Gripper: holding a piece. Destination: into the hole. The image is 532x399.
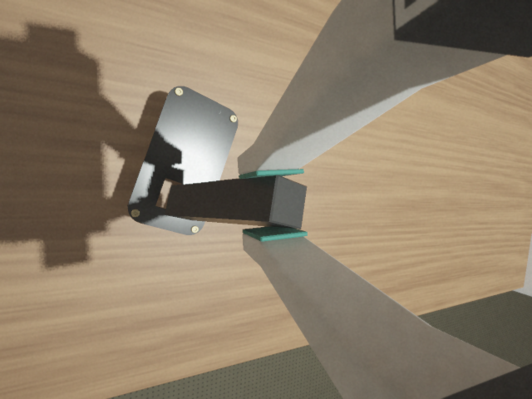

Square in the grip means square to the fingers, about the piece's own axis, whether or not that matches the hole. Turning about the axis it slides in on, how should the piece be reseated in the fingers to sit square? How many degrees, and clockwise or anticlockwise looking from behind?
17 degrees anticlockwise

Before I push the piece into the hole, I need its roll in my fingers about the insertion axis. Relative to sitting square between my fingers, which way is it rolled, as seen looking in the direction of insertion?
Clockwise

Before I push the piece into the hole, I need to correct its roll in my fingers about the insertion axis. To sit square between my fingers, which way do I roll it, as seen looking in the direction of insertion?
Counterclockwise

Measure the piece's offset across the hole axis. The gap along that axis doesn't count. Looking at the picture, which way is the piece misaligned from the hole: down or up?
Down

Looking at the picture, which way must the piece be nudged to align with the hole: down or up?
Up

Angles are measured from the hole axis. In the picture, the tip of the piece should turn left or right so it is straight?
right

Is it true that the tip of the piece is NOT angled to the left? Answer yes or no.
no

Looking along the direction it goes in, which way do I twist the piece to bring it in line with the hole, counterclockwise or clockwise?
Twist it 4° clockwise.

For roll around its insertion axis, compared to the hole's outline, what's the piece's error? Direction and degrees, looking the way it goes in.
Counterclockwise 4°

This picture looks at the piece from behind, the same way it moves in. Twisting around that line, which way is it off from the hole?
Counterclockwise.

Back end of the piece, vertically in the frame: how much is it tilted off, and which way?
6°, up

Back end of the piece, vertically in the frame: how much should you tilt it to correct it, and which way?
6°, down

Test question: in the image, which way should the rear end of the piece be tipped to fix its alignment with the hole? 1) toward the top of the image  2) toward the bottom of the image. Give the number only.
2
